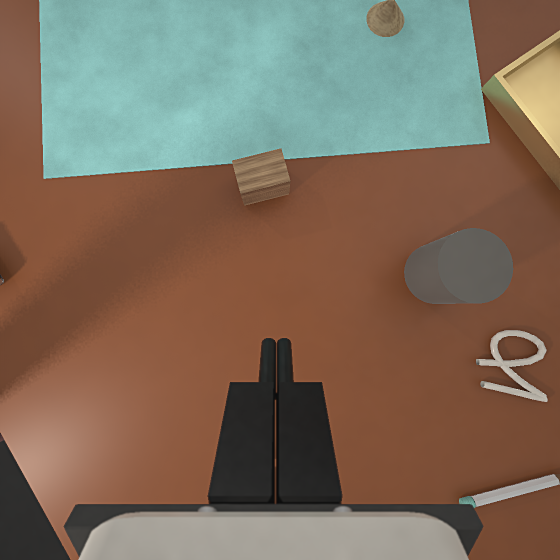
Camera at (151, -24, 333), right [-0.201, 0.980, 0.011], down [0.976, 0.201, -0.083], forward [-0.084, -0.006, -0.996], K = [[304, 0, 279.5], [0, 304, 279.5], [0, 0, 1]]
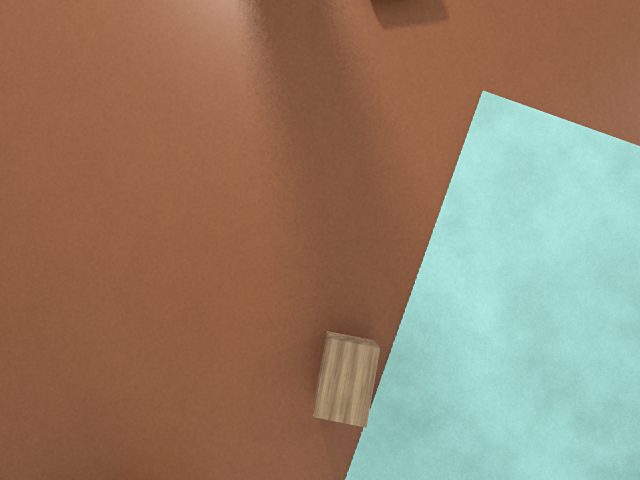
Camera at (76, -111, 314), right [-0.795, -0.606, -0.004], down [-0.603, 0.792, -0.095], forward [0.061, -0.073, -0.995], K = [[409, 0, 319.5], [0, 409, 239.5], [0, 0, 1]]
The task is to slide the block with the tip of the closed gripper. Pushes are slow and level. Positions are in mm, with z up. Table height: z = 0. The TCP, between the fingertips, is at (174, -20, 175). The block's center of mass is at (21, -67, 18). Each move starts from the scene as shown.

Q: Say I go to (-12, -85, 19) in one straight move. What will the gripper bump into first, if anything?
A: The block

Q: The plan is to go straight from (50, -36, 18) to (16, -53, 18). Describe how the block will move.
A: It slides, and turns counterclockwise by about 35° (seen from above).

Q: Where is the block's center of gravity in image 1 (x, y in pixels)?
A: (261, 178)

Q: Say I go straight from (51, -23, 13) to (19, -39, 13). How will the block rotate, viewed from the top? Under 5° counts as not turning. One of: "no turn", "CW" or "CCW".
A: CCW

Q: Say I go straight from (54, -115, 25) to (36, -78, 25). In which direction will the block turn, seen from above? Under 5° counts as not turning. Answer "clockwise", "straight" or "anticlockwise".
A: anticlockwise
